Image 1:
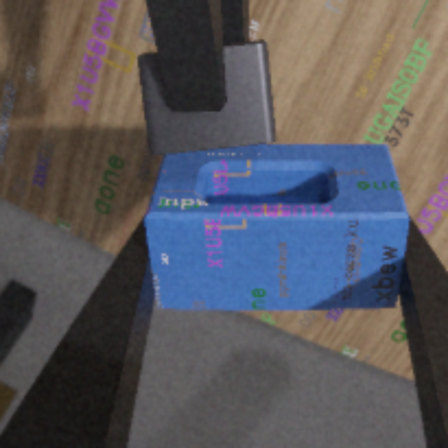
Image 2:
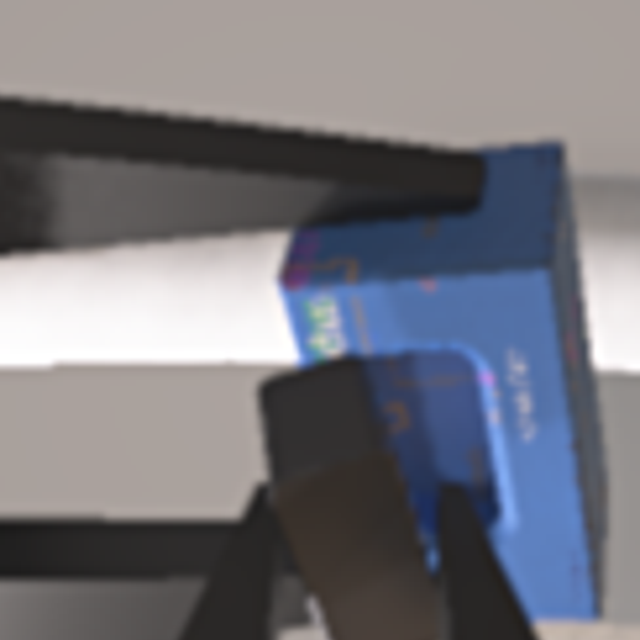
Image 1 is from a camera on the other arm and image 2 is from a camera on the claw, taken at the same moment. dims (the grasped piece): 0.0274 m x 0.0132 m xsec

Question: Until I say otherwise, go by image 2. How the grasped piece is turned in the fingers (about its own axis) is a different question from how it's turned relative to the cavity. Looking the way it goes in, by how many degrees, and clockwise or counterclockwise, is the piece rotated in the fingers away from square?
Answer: It's rotated 16° counterclockwise away from square.

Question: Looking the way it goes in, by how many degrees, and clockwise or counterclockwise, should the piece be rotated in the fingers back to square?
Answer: It should be rotated 16° clockwise back to square.

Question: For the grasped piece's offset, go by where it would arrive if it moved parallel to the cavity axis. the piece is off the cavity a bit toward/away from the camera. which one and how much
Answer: toward, 9 mm

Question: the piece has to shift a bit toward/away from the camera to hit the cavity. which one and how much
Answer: away, 9 mm

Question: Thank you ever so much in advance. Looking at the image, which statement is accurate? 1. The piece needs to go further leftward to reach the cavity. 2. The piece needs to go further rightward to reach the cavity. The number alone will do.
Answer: 2

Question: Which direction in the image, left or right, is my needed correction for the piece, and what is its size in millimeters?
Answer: Right, 10 mm

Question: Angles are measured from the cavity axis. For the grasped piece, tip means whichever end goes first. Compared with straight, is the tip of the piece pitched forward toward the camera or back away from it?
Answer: The tip is pitched back away from the camera.

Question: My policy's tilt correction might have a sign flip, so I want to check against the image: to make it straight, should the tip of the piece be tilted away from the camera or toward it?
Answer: The tip should be tilted toward the camera.

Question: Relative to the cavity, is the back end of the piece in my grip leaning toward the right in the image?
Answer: Yes

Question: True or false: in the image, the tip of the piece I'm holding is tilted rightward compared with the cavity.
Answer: False

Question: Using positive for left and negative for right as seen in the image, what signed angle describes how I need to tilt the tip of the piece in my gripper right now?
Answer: -14°

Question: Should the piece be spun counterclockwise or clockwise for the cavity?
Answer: Clockwise

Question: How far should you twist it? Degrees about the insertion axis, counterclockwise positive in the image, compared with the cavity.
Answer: -5

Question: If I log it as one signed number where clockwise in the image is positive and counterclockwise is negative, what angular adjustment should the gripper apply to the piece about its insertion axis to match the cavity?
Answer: 5°
